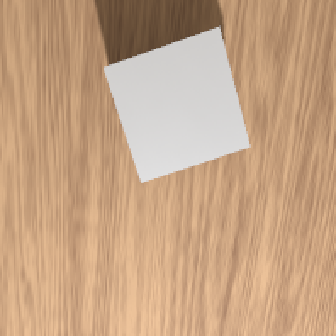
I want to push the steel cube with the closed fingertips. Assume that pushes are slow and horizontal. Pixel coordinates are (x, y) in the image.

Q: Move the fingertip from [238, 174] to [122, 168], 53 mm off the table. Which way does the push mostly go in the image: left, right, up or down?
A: left

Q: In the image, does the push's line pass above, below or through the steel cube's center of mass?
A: Below it

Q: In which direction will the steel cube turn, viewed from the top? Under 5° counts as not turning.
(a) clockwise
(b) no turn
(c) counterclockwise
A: a
